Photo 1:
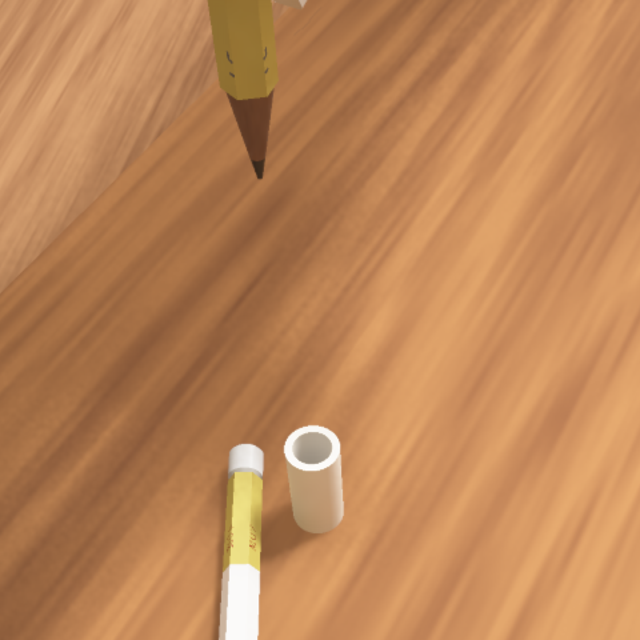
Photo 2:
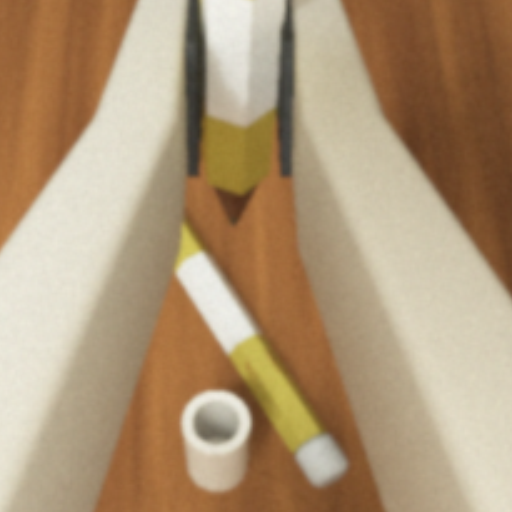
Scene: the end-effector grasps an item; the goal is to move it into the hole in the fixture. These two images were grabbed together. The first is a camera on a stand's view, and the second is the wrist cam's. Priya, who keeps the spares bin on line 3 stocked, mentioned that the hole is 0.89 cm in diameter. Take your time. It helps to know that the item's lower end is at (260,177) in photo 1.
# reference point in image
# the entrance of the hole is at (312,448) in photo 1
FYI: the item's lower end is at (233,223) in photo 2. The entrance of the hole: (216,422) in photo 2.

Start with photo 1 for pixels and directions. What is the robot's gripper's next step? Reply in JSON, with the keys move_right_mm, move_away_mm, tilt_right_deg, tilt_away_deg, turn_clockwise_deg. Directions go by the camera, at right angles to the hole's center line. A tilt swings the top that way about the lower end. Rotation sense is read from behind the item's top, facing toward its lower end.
{"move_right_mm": 4.0, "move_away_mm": 0.3, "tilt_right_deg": 0, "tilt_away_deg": -2, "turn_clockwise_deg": 0}
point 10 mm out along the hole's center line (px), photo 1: (309,420)
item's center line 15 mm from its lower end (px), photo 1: (249,89)
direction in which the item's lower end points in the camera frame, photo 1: [0.00, 0.59, 0.81]
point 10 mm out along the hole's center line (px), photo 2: (215,404)
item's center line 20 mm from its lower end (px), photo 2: (236,145)
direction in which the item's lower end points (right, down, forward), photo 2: [-0.02, 0.56, 0.83]
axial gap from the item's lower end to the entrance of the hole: 73 mm
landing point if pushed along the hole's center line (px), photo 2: (232,409)
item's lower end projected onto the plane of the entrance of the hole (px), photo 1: (294,450)
